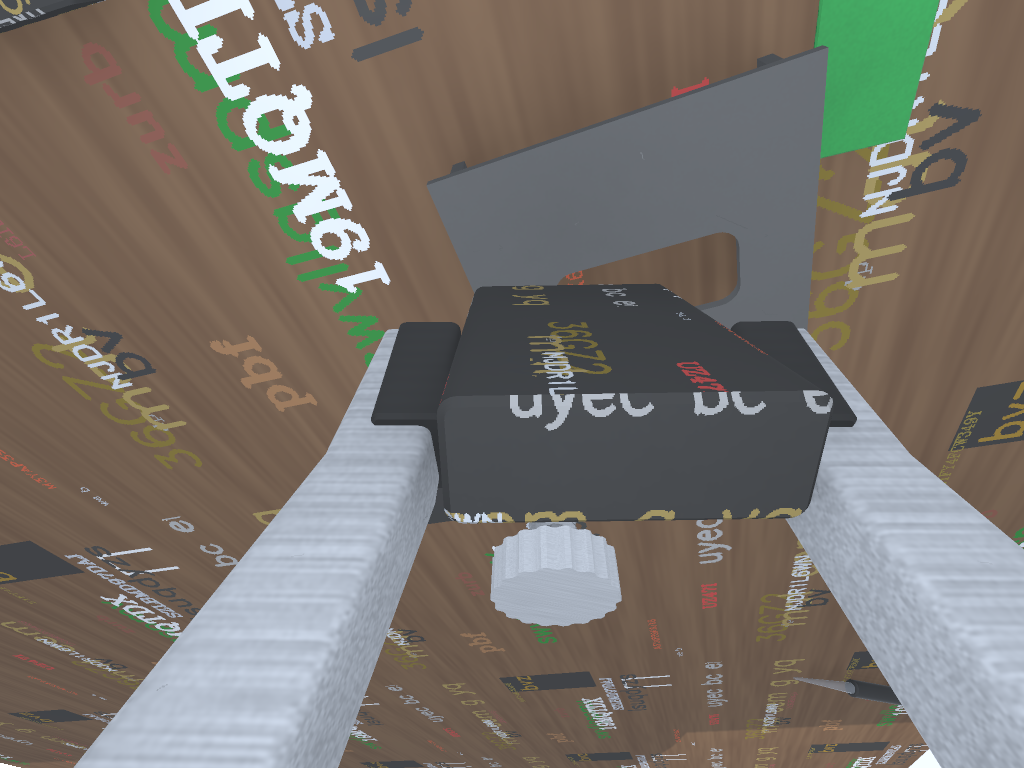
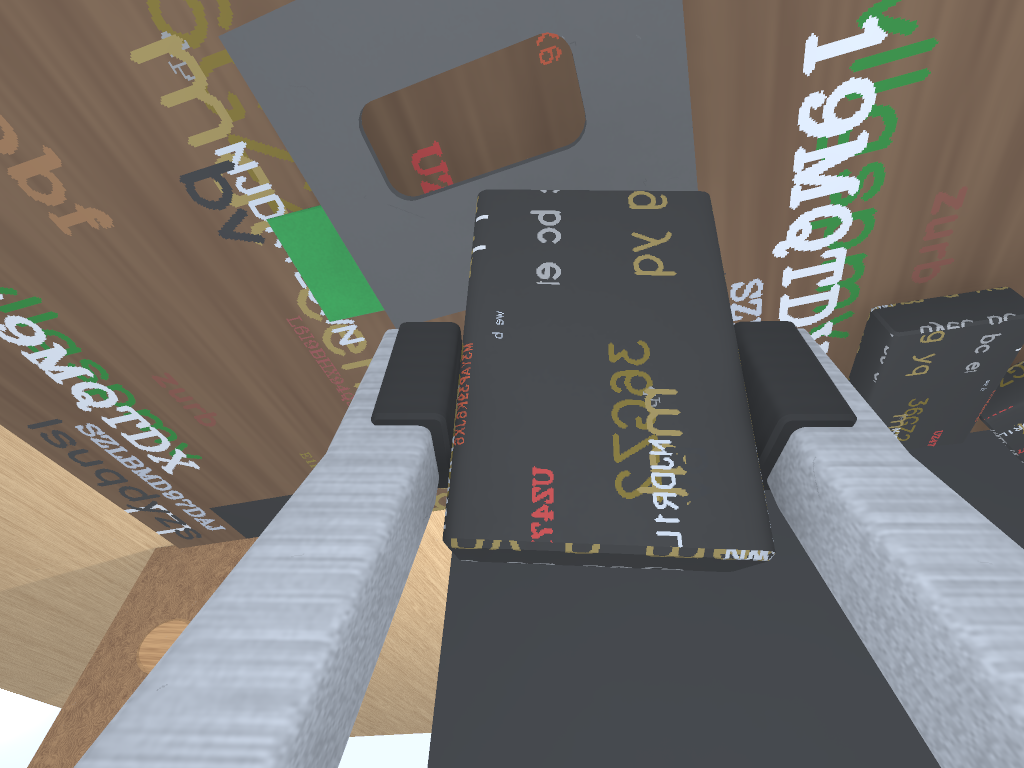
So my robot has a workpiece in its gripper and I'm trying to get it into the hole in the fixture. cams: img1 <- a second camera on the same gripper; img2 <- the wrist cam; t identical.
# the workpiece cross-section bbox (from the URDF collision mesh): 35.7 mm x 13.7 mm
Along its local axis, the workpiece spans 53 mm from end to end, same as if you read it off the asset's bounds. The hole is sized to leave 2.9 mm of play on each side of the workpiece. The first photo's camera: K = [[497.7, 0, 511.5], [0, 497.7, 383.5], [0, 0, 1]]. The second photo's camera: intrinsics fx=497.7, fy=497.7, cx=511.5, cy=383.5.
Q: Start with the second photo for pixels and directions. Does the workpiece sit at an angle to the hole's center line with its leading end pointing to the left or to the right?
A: right
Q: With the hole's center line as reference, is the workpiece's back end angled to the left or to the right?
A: left
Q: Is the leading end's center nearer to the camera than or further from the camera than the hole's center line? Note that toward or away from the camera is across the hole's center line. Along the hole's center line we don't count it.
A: further
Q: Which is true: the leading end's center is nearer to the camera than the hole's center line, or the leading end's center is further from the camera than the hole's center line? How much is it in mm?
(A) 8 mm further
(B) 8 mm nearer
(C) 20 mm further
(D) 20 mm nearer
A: A
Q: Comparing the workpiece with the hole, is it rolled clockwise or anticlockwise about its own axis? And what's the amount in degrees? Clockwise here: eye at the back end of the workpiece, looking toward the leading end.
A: 18° clockwise
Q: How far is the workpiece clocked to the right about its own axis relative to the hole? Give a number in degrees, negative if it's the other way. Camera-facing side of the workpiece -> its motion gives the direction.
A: 18
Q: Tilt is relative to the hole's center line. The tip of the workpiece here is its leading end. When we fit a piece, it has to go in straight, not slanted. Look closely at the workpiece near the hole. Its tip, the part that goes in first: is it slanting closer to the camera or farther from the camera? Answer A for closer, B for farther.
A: A
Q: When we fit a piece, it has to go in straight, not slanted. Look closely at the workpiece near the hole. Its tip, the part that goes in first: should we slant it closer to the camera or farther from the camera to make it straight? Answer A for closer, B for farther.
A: B
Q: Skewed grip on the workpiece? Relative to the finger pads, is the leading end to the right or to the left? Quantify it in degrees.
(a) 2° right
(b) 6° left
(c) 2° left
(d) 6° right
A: a
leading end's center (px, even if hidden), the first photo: (568, 320)
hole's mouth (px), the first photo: (647, 289)
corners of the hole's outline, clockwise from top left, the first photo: (551, 278), (738, 226), (740, 300), (571, 342)
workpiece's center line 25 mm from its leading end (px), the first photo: (588, 363)
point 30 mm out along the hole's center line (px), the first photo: (675, 373)
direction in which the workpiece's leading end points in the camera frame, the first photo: [-0.01, -0.37, 0.93]
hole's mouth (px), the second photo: (472, 125)
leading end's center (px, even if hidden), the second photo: (588, 220)
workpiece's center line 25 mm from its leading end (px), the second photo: (593, 352)
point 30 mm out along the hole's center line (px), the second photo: (456, 188)
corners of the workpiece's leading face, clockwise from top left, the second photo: (481, 189), (706, 191), (684, 247), (487, 244)
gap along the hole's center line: 24 mm
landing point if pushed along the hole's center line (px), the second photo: (577, 167)
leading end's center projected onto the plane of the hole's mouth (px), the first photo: (562, 259)
